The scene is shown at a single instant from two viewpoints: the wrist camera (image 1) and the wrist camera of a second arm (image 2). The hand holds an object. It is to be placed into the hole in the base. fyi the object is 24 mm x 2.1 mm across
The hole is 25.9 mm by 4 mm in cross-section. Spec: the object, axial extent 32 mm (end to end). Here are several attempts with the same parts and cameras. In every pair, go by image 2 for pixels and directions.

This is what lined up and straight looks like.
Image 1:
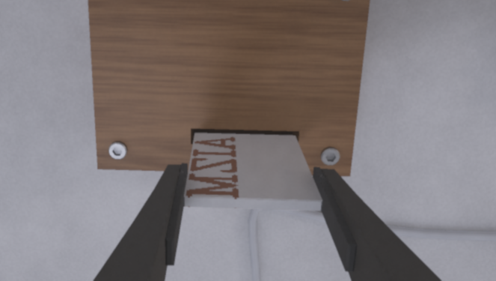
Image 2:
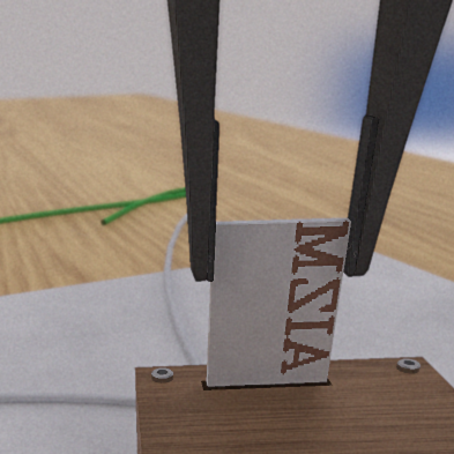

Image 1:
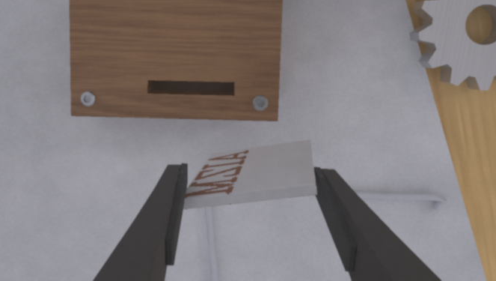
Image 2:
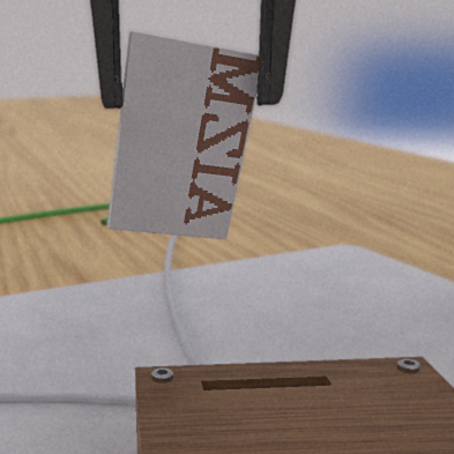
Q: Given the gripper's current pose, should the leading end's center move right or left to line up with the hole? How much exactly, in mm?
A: Right, 21 mm
